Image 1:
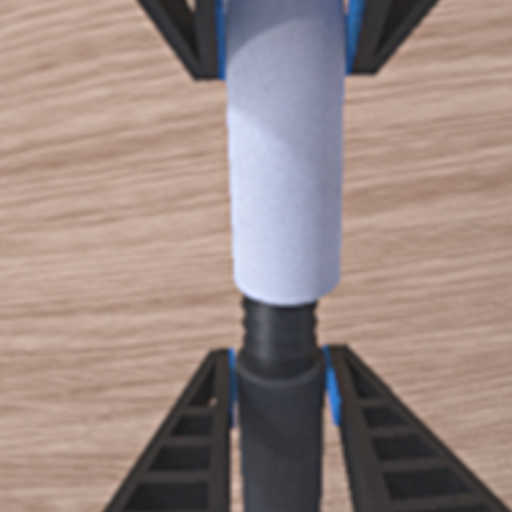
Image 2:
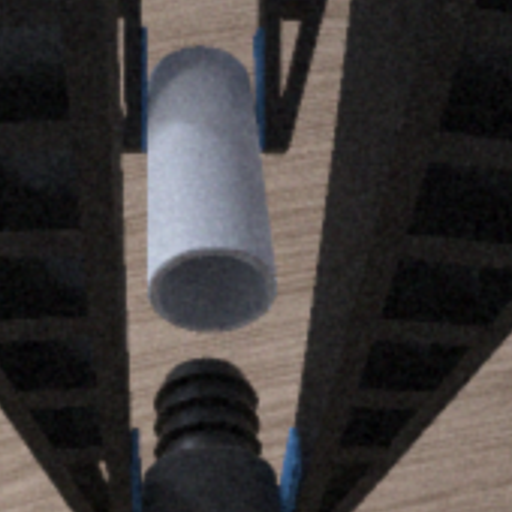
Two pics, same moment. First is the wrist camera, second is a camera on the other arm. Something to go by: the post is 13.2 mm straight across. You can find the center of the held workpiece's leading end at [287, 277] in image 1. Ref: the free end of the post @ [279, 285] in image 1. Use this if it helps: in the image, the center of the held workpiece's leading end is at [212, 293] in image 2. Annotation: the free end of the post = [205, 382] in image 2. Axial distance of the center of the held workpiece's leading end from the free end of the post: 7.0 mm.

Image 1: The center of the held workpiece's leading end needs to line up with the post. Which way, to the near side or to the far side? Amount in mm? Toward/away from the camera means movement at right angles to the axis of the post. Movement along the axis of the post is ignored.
9.3 mm to the far side
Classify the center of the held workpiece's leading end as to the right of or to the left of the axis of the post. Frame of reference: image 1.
right
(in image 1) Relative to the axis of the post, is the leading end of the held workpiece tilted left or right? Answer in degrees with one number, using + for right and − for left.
0
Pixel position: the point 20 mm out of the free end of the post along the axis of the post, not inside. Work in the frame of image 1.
[277, 174]
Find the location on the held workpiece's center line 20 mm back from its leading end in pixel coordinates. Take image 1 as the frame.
[286, 154]
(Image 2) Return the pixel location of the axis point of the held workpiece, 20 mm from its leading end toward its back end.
[206, 190]
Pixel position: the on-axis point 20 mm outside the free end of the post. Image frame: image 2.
[199, 271]
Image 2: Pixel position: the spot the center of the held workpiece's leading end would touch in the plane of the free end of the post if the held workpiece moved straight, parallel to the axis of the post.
[215, 335]
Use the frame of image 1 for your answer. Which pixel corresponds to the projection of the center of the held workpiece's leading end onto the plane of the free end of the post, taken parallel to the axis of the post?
[288, 315]
